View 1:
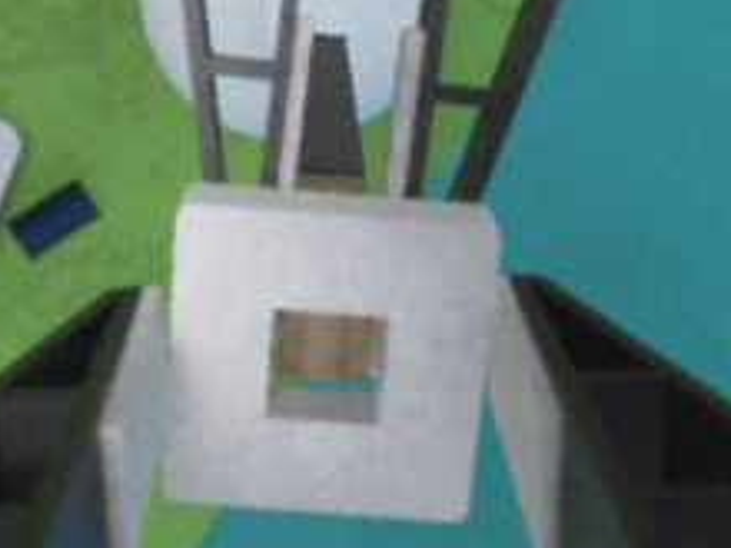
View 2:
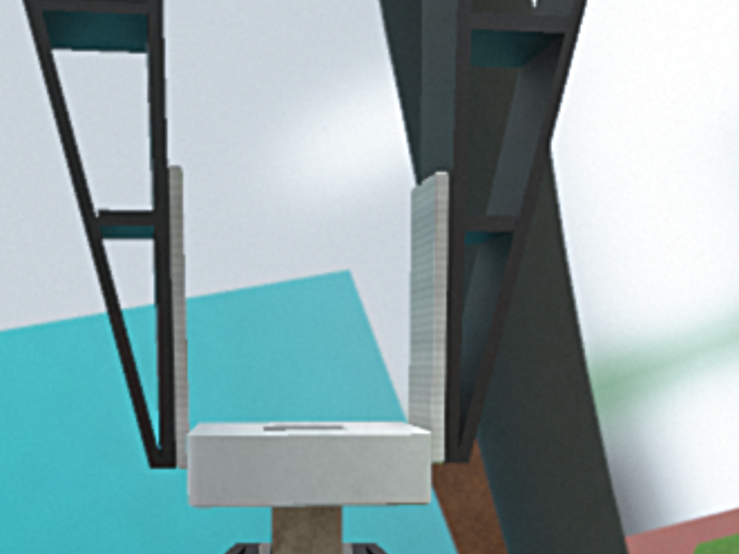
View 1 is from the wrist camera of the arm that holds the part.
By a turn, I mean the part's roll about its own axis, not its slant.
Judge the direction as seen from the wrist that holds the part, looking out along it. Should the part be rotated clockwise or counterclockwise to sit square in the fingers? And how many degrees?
6° counterclockwise
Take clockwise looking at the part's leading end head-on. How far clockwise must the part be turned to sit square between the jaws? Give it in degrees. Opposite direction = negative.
6
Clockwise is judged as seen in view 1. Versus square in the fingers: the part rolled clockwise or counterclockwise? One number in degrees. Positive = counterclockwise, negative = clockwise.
-6
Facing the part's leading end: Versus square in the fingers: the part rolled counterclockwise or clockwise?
Counterclockwise
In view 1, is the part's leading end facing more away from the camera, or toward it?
Away
